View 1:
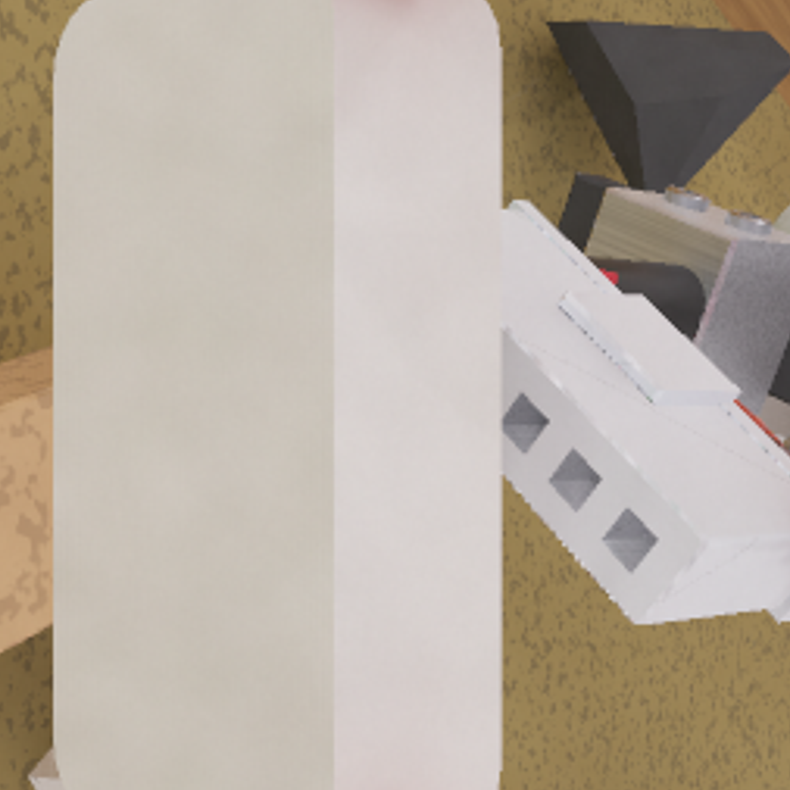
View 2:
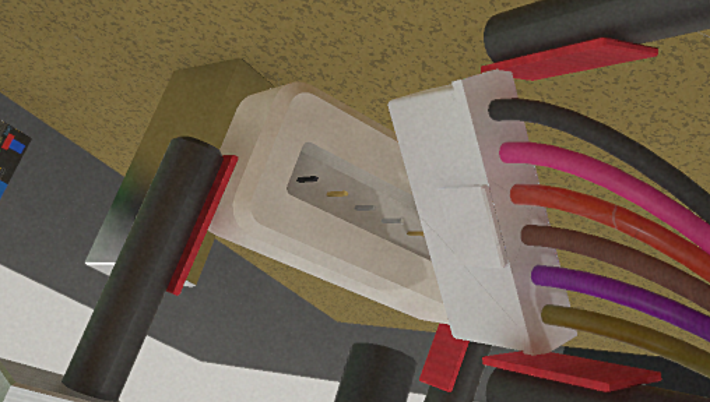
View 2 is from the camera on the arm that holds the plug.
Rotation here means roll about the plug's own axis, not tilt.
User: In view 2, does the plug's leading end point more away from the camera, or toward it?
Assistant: Away
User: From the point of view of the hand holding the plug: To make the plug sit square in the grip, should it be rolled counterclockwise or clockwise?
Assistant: Clockwise
